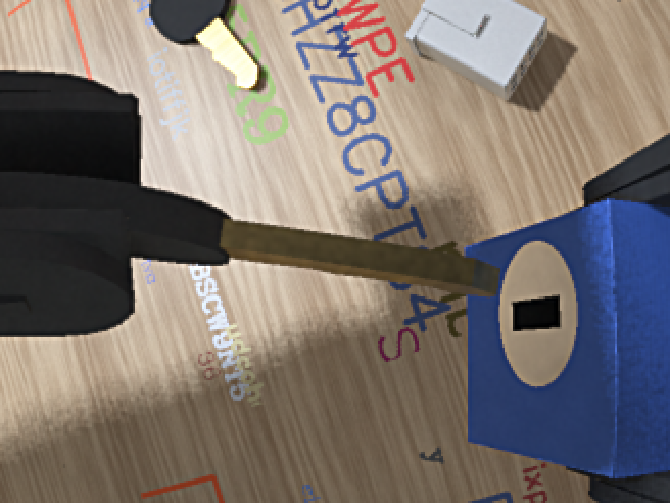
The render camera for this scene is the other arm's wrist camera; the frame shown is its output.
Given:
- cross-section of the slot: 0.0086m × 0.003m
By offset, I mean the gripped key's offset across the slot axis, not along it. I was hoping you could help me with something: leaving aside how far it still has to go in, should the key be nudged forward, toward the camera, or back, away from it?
back
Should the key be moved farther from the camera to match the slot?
Yes
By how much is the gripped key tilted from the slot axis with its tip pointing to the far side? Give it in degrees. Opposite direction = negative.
-13
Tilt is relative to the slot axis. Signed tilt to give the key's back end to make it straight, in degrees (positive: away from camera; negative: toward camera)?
-13°
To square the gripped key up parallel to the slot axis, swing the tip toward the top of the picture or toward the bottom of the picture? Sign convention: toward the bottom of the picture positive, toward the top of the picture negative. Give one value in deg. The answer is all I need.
-9
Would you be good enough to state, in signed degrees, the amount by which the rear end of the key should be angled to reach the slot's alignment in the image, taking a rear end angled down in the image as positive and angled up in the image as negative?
+9°
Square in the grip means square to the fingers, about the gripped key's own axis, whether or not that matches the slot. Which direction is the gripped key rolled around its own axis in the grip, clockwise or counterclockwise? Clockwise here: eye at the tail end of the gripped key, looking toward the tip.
clockwise
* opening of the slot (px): (535, 314)
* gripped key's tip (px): (494, 283)
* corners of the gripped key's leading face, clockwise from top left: (492, 271), (500, 268), (497, 295), (489, 297)
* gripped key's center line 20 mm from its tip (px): (263, 244)
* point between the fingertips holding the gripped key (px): (135, 213)
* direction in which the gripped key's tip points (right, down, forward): [0.98, 0.15, -0.09]
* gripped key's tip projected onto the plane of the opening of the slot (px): (562, 285)
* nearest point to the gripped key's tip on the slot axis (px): (470, 313)
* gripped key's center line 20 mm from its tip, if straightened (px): (264, 279)
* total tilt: 16 deg
